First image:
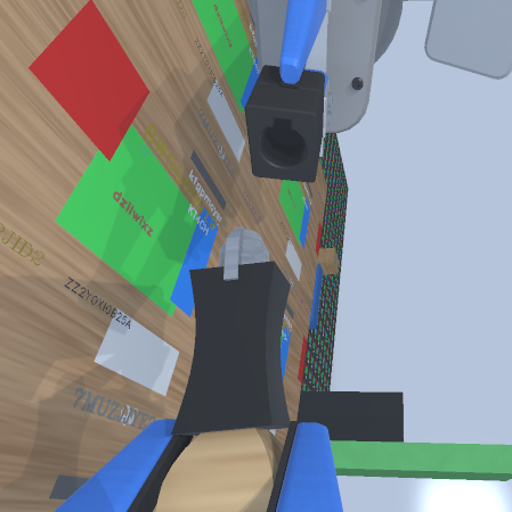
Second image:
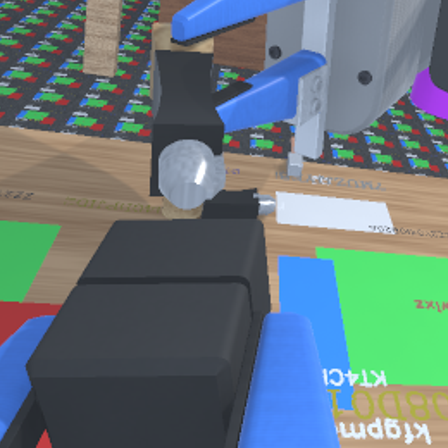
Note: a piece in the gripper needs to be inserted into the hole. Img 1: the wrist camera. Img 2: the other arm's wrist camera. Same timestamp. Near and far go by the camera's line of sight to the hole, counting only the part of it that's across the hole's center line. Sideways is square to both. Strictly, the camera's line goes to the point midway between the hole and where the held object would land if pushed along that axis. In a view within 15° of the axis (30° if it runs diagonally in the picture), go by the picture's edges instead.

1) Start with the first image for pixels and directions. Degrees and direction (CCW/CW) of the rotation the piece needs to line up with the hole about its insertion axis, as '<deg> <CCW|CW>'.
12 CW
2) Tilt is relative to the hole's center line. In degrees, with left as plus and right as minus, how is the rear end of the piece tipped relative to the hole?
-12°
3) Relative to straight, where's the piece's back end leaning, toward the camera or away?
It's leaning away from the camera.
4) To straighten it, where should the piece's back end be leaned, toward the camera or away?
It should be leaned toward the camera.
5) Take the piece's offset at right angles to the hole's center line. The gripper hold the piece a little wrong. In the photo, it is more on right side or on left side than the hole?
Left side
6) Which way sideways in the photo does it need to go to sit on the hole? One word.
right
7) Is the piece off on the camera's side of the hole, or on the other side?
the other side
